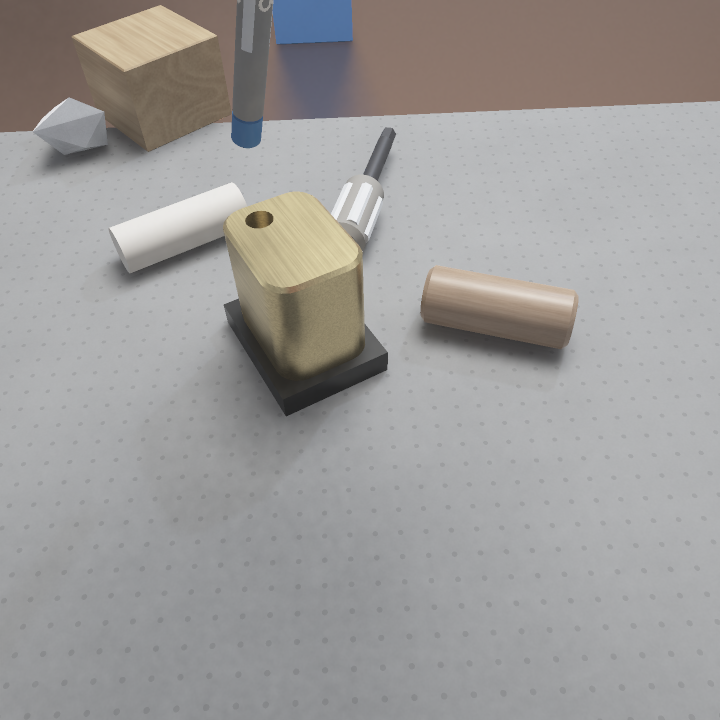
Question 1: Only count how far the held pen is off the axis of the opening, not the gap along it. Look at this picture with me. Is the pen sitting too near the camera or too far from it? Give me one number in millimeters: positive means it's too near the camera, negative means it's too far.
-1.1 mm

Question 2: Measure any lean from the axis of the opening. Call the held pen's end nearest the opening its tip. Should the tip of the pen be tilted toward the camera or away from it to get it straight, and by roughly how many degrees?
Toward the camera, 11°

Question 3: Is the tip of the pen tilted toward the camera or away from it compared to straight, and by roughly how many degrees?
Away from the camera, 11°

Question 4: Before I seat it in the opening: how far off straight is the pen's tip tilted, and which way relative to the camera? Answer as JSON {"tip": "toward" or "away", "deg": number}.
{"tip": "away", "deg": 11}

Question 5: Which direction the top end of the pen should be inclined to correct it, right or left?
It should be inclined to the left.

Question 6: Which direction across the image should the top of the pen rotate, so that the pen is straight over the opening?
Left
